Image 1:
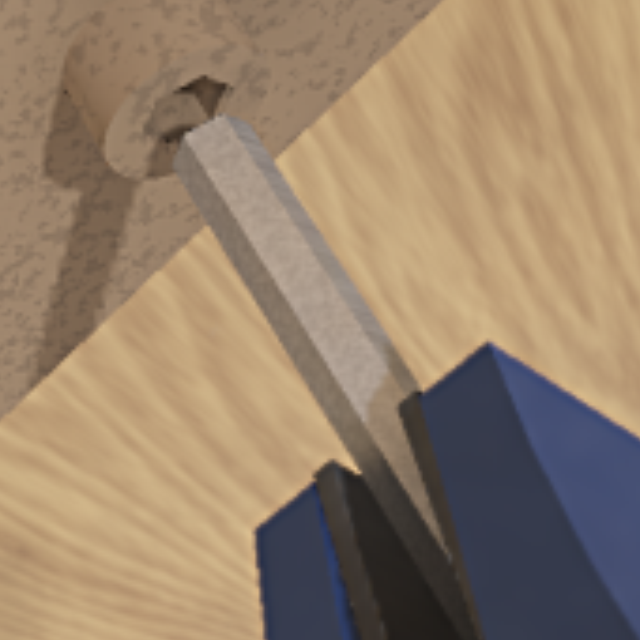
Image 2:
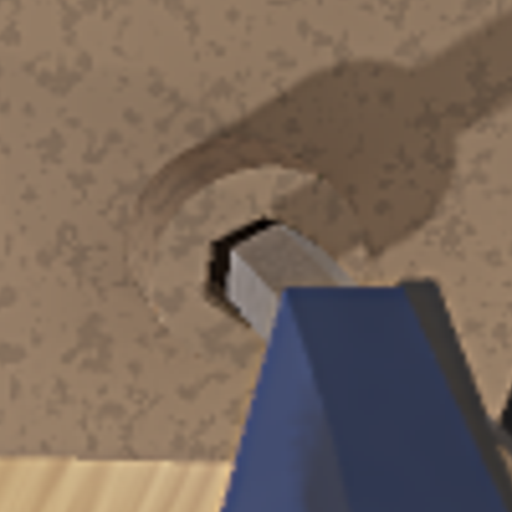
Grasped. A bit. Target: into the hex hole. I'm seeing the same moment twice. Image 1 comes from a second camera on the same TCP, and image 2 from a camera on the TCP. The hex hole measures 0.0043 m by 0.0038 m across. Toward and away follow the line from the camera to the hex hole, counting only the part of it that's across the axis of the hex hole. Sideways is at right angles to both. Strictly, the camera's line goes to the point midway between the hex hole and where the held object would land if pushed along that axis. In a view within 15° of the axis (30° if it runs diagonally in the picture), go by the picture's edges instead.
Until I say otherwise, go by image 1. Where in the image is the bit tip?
(207, 140)
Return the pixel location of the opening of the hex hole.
(186, 114)
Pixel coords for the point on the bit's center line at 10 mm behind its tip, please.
(308, 300)
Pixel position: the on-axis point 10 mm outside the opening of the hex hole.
(286, 272)
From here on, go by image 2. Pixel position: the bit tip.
(271, 269)
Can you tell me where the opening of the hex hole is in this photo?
(258, 270)
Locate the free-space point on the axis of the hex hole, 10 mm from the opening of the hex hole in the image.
(333, 351)
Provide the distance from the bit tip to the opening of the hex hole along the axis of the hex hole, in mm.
1.6
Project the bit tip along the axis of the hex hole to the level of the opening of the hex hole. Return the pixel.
(261, 258)
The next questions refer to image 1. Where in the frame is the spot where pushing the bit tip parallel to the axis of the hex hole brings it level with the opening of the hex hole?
(192, 117)
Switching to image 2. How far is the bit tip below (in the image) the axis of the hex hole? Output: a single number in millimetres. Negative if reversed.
-0.5
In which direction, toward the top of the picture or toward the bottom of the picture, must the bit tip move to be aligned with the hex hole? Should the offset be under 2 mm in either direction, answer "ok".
ok
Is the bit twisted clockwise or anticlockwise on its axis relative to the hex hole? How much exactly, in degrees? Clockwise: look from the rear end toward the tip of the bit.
2° anticlockwise
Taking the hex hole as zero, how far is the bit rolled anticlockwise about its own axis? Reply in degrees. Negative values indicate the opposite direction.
2
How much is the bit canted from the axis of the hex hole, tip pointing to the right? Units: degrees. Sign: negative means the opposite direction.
0
